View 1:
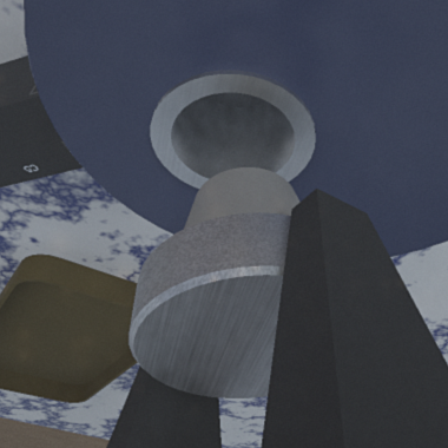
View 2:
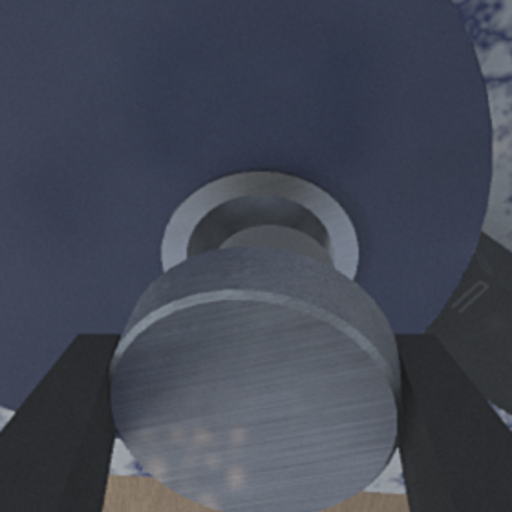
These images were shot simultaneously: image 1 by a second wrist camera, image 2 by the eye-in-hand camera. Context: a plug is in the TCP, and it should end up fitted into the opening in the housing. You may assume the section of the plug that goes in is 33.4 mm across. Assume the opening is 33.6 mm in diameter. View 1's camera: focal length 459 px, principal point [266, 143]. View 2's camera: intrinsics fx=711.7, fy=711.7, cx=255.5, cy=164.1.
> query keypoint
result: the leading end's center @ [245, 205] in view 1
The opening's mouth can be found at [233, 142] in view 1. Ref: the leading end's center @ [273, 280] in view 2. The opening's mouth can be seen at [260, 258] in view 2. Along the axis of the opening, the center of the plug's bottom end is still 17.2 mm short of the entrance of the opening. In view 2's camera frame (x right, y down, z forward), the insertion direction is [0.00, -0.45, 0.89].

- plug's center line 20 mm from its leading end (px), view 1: [249, 271]
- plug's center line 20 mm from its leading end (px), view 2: [262, 345]
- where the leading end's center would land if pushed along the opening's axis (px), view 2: [271, 234]
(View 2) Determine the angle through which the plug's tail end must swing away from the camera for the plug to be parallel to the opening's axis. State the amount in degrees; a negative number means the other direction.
1
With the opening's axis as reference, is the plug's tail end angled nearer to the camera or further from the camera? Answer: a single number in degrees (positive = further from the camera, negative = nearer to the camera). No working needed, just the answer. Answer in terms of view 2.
-1
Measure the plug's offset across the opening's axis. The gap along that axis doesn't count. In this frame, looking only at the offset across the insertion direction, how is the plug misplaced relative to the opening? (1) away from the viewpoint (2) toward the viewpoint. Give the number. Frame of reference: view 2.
2
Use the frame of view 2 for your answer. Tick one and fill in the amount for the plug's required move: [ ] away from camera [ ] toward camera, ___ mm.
Away from camera, 6.5 mm
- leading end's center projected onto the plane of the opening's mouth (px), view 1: [248, 157]
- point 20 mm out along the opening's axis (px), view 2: [260, 315]
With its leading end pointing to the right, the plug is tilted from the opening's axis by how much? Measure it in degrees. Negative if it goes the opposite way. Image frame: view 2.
7
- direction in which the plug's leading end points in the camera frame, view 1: [-0.08, -0.62, 0.78]
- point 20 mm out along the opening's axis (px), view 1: [228, 199]
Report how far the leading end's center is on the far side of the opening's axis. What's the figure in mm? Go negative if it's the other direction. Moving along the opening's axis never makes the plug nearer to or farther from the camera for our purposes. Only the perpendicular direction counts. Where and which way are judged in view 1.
5.6
